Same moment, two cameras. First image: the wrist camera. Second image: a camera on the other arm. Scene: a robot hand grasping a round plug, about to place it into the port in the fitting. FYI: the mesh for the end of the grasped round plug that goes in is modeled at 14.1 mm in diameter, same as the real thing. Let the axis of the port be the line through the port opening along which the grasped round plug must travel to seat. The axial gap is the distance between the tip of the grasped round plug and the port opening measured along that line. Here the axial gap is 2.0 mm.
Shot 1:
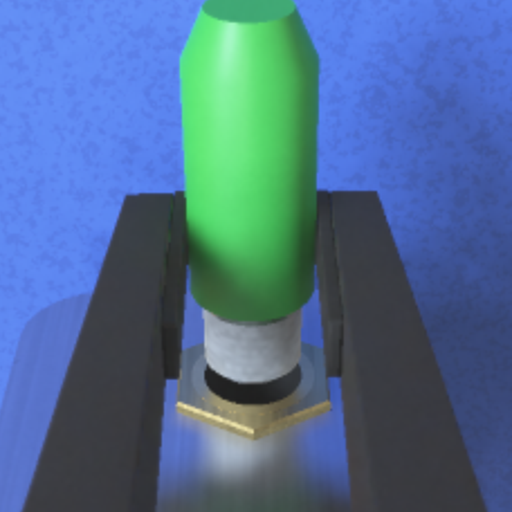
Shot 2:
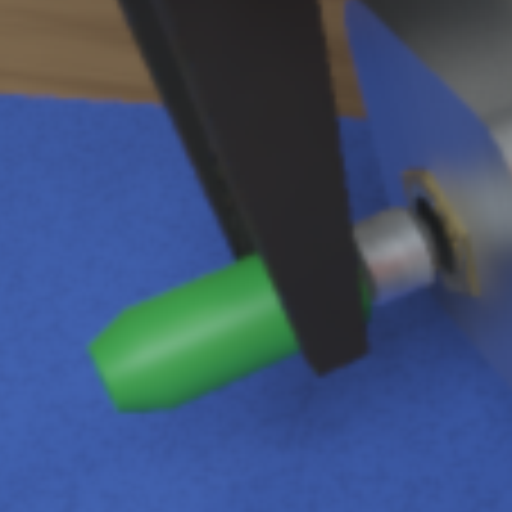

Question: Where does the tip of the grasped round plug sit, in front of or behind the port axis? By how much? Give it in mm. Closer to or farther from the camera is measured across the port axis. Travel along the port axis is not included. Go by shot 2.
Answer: behind, 0.1 mm
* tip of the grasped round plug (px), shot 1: [253, 363]
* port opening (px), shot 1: [252, 374]
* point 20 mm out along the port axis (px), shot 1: [251, 261]
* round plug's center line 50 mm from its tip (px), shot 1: [249, 45]
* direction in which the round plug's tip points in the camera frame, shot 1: [0.02, 0.83, 0.55]
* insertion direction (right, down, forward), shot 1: [0.02, 0.84, 0.55]
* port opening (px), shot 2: [435, 234]
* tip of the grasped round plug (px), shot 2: [424, 239]
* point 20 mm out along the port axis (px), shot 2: [325, 282]
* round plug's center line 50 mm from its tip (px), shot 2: [135, 365]
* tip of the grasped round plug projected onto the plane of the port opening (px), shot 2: [435, 234]
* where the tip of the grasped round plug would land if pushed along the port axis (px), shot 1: [253, 374]
